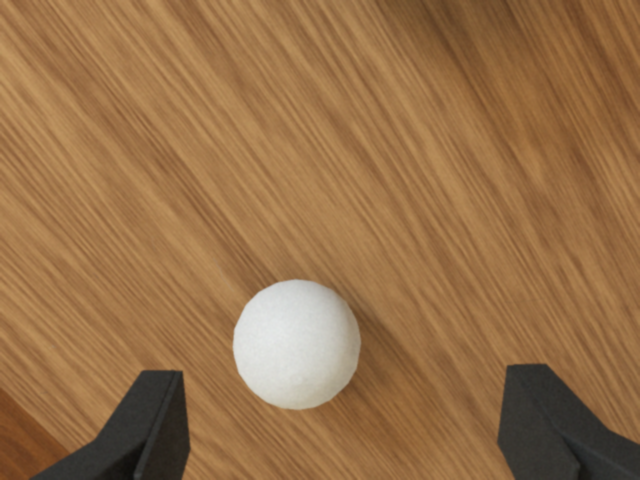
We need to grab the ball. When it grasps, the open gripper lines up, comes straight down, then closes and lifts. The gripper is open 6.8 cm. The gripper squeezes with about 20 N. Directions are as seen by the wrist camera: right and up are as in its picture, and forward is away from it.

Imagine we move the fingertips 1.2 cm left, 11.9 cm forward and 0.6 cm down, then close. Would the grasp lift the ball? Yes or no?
Yes

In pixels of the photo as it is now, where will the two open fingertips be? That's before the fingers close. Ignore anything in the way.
(227, 337) and (382, 335)

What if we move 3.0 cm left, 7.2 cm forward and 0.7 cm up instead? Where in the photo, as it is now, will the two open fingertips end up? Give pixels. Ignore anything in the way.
(151, 323) and (345, 320)

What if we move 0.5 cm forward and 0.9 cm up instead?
(193, 363) and (493, 358)
